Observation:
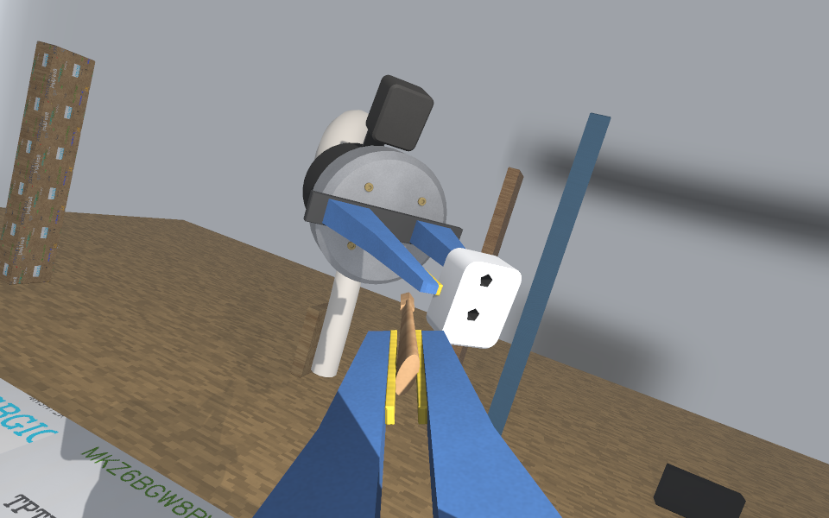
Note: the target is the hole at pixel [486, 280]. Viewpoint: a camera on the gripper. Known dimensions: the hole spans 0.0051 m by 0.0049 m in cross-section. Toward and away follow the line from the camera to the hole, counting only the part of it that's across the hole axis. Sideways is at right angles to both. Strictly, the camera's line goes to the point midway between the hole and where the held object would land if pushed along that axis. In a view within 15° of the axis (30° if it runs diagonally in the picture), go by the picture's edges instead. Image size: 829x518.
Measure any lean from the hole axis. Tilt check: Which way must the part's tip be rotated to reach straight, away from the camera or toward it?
The tip must be rotated 18° toward the camera.

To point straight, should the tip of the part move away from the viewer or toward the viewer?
toward

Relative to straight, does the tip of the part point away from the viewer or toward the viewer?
away

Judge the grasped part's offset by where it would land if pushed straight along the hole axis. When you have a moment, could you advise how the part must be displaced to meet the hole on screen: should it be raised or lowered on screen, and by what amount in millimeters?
Raised, 24 mm

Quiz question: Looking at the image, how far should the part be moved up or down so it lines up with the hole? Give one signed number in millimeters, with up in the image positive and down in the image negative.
+24 mm

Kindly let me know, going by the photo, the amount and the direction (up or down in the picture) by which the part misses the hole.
Down, 24 mm

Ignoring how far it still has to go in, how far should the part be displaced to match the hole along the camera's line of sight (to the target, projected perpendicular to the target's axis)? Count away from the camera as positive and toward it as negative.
+20 mm

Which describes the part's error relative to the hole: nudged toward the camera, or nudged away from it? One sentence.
It's nudged toward the camera.
